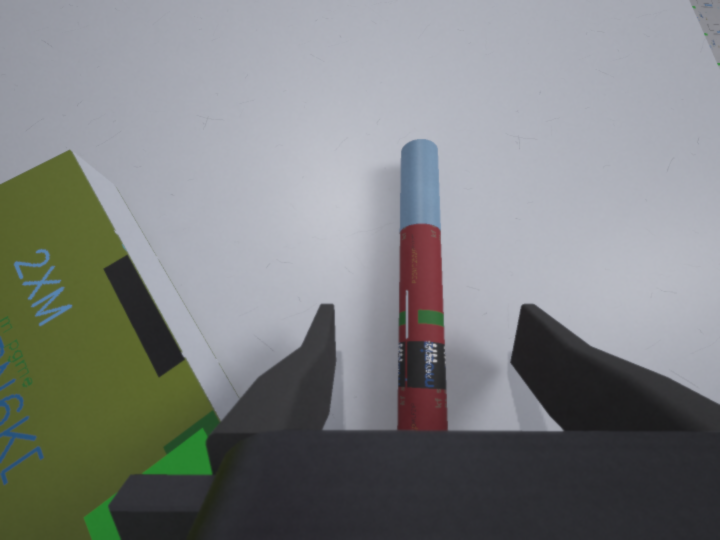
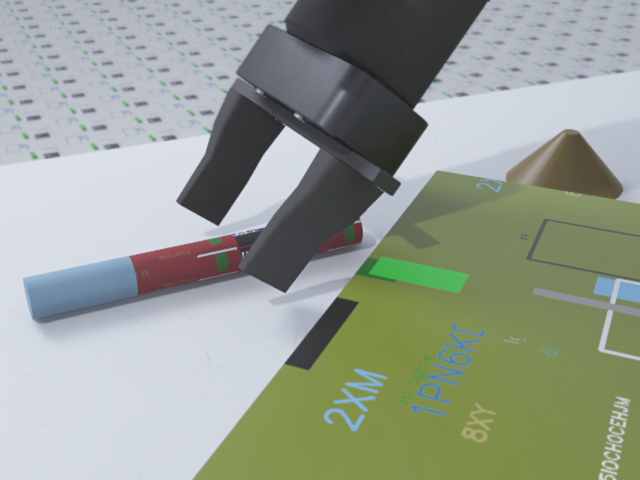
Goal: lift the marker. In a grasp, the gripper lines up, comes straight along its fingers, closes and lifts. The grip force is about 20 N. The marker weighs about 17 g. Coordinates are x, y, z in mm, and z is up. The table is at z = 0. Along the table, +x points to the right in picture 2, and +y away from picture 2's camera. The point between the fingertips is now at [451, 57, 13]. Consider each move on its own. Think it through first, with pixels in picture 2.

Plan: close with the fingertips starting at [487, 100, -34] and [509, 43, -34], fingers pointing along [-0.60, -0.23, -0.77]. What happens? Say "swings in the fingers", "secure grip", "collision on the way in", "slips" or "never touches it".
Open fingertips: [315, 287] and [366, 356]
Their height above the table: -34 mm
Way in: a finger hits the book at [515, 215].
Answer: collision on the way in

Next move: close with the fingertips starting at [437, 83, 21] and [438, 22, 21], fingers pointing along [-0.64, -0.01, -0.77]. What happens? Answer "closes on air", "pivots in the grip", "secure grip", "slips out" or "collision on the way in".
Open fingertips: [200, 199] and [183, 268]
Their height above the table: 21 mm
Way in: clear.
The fingers overlap it by 3 mm from their tips.
They meet a corner or a slope.
That's too steep for friction to hold.
Answer: slips out

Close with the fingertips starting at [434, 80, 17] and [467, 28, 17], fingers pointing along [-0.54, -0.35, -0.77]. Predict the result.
Open fingertips: [192, 211] and [261, 270]
Their height above the table: 17 mm
Way in: clear.
The fingers overlap it by 9 mm from their tips.
Width at the pads: 15 mm
Once gripped, the pads press on it about 15° from head-on.
Weight: about 17 g
Center of mass: [203, 260]
The pads can hold that.
Answer: It's held firmly, and lifts cleanly.
